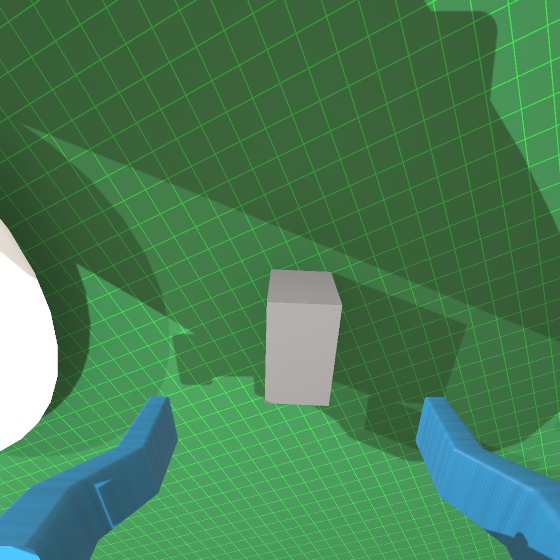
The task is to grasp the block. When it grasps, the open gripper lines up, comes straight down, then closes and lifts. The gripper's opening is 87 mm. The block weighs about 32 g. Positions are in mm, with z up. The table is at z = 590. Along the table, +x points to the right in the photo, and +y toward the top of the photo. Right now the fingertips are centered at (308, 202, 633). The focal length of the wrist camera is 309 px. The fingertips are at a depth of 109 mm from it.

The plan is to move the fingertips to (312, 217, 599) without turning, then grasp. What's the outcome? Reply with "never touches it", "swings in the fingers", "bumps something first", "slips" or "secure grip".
secure grip

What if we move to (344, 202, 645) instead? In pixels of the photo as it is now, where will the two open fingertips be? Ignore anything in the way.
(274, 453) and (553, 454)

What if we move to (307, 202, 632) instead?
(173, 417) and (417, 417)

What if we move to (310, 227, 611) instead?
(189, 326) and (414, 324)

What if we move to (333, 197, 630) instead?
(246, 422) and (484, 423)
